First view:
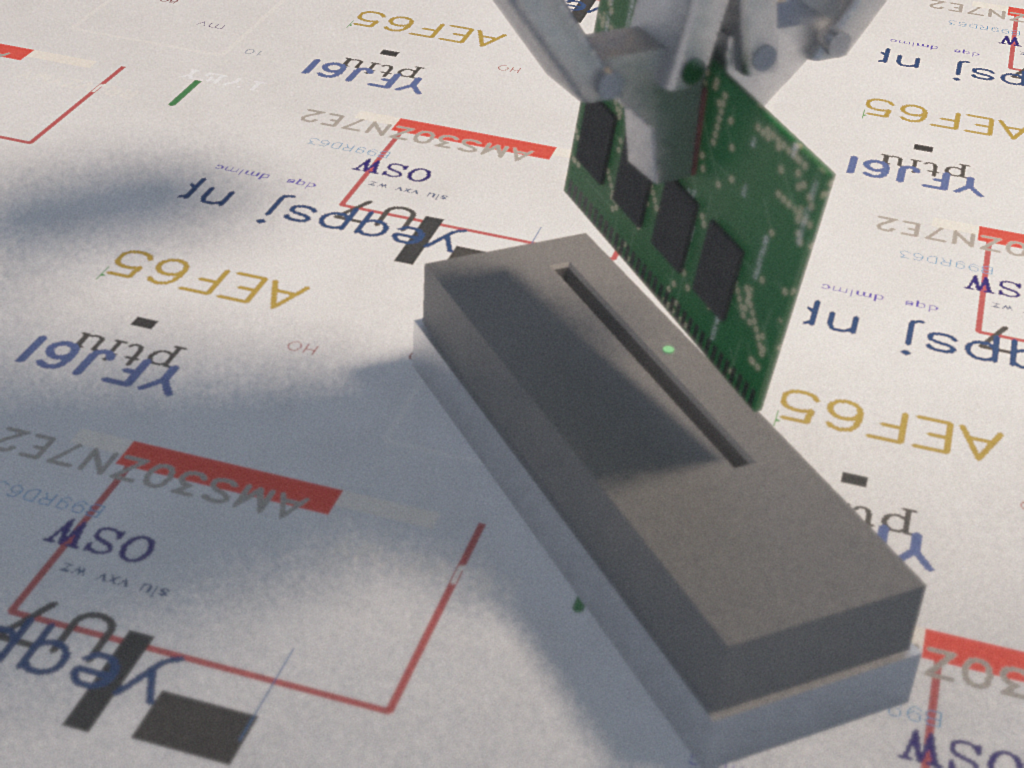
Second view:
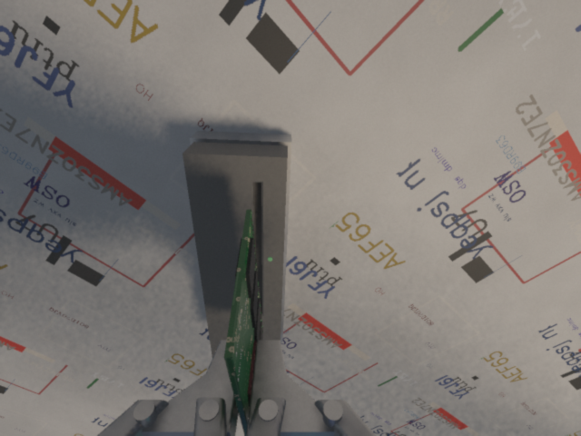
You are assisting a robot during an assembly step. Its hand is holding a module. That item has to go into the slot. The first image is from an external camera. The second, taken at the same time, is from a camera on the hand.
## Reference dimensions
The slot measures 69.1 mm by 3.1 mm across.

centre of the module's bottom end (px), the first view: (655, 293)
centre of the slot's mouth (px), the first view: (644, 356)
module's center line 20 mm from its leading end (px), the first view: (677, 202)
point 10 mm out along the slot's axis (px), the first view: (650, 310)
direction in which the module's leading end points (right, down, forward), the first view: [-0.14, 0.75, 0.64]
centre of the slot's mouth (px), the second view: (258, 258)
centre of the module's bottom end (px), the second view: (256, 280)
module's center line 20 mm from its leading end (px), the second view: (252, 327)
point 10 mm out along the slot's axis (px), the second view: (255, 274)
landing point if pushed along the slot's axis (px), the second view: (259, 258)
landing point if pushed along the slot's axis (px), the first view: (647, 356)

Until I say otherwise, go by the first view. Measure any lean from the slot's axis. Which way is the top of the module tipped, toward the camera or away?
toward

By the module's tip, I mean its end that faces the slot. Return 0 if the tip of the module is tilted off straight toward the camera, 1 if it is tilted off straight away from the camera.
1

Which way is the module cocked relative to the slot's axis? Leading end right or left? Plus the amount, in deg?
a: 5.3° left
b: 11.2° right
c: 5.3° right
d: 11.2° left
a

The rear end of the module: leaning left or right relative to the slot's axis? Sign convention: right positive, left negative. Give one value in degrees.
5.3

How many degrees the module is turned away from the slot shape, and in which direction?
2.4° counterclockwise

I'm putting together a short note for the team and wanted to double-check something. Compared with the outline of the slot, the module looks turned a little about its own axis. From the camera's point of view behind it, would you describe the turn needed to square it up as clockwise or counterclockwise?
Clockwise
